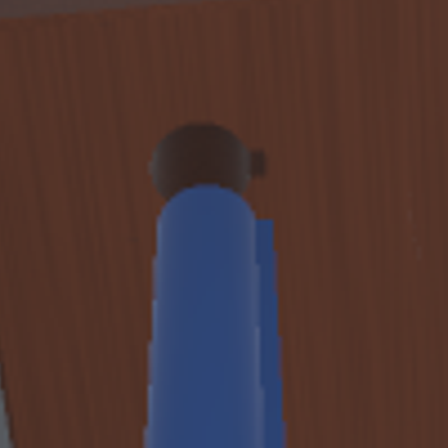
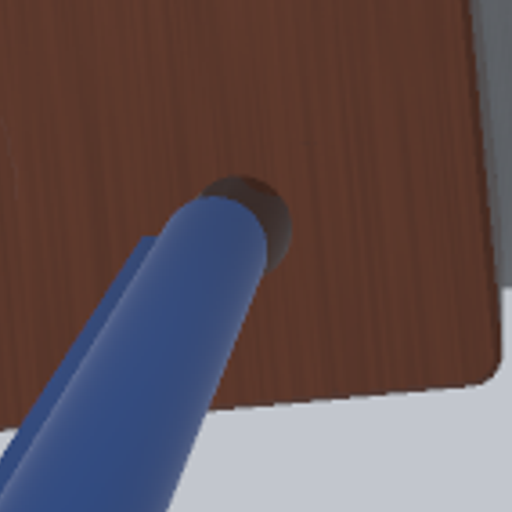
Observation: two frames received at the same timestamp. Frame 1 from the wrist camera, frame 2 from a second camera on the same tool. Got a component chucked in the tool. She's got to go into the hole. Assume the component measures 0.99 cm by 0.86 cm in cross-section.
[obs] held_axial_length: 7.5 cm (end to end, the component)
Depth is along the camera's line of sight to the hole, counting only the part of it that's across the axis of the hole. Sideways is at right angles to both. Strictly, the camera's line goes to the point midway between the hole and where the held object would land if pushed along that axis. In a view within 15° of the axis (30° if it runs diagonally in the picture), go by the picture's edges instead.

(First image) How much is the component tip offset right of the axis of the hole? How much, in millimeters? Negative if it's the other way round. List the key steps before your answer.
Tip at [206, 230], hole at [200, 168]
Gap along the axis ≈ 9.4 mm
Pushed straight in, it lands at [207, 182]
Its miss has a component of 6.6 px right
Scale that way ≈ 11.14 px/mm
Offset = 6.6 / 11.14 = 0.6 mm
Answer: 0.6

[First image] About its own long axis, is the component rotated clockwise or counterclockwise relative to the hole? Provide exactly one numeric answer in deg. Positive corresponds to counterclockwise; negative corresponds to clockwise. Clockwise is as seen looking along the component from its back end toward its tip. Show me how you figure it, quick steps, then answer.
Across its tip, its midline runs from [149, 230] to [264, 230]
Matched to the hole, that would run from [149, 235] to [264, 225]
So it's rolled about 5° clockwise
Answer: -5

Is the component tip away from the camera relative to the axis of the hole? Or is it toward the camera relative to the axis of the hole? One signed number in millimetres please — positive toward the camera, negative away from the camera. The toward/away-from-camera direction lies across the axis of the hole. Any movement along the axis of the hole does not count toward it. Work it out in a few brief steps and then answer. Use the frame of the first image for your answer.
The first image: tip at [206, 230], hole at [200, 168]
The second image: tip at [213, 250], hole at [239, 229]
Let g be the gap along the axis, d the offset away from the first image's camera, and s the offset to the right in the first image
s ≈ 0.6 mm
In the first image it looks 5.3 mm out along the axis: 0.43 g + 0.9 d = 5.3
In the second image it looks 2.3 mm out along the axis: 0.34 g - 0.85 d + 0.39 s = 2.3
Solving: g = 9.5 mm, d = 1.4 mm
Answer: -1.4
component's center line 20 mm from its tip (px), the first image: [205, 348]
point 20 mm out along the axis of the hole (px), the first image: [199, 275]
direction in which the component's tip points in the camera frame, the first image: [0.00, -0.52, 0.86]
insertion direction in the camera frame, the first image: [0.00, -0.52, 0.86]
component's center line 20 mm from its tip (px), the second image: [162, 352]
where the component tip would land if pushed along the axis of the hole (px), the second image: [232, 213]
